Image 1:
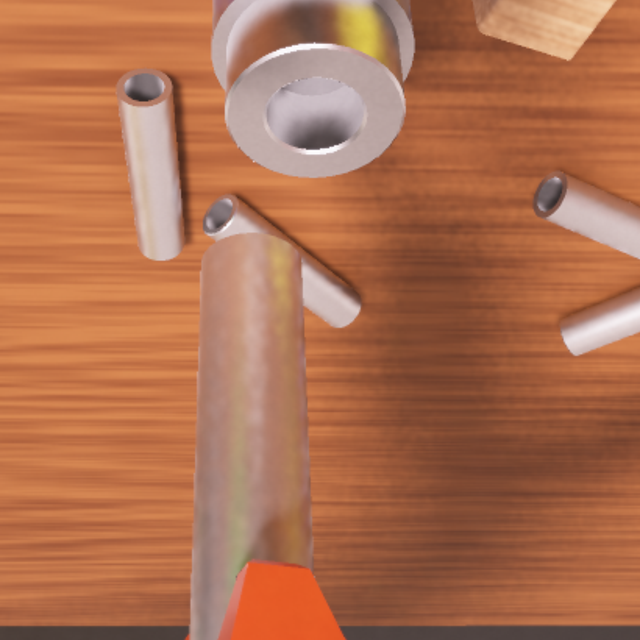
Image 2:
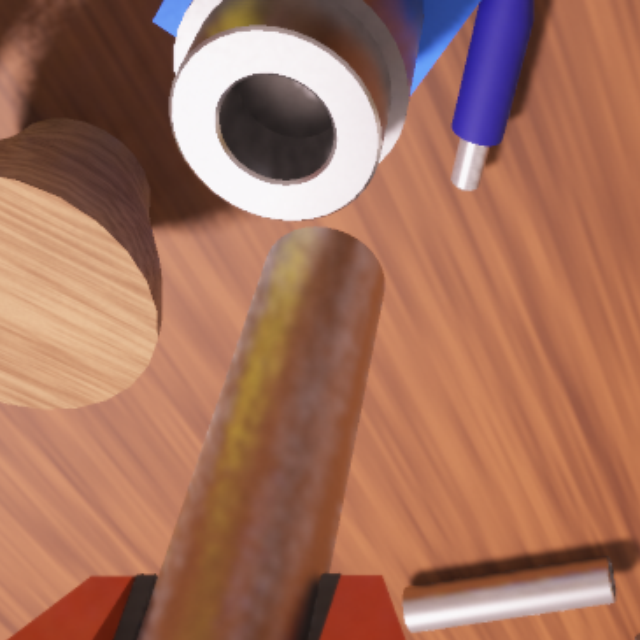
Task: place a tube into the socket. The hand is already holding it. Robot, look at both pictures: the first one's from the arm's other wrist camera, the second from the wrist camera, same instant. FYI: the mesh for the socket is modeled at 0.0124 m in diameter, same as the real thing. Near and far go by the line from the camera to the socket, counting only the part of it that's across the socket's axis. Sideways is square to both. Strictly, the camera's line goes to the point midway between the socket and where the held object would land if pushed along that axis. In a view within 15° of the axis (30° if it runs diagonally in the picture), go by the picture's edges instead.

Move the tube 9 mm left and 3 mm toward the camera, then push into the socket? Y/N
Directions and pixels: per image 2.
Yes. It's already straight, so go ahead.
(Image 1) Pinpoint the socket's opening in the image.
(315, 117)
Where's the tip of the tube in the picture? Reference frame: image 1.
(251, 265)
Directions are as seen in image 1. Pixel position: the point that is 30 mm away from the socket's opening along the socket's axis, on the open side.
(322, 310)
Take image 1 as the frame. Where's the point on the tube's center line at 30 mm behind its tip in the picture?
(252, 493)
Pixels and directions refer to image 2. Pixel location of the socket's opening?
(276, 131)
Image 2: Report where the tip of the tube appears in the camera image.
(325, 279)
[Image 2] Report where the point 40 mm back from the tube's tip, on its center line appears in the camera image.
(247, 572)
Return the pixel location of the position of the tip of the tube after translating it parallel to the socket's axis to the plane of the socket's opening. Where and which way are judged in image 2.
(348, 180)
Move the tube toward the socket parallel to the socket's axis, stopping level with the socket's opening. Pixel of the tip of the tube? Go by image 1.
(252, 145)
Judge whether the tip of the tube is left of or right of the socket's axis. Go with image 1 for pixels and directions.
left
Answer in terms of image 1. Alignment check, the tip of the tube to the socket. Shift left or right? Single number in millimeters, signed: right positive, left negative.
8
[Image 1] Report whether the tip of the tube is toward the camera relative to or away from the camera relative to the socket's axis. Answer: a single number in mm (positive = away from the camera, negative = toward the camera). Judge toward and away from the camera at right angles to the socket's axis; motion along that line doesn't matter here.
5
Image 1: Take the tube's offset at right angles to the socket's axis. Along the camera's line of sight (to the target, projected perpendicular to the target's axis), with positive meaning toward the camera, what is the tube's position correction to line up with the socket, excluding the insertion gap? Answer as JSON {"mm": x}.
{"mm": 5}
